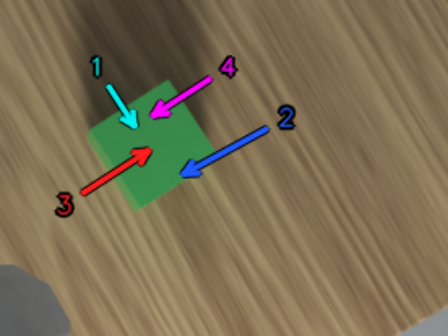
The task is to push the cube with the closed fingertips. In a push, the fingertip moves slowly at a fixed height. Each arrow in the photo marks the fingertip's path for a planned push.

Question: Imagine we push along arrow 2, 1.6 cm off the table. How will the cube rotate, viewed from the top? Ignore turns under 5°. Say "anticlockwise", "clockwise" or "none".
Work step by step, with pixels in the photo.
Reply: The push goes from (266, 129) to (184, 173).
In the photo, it goes mostly left.
The center of mass is at (151, 147).
The push's line passes below the center of mass.
Pushing left, below the center of mass, turns it clockwise.
Answer: clockwise
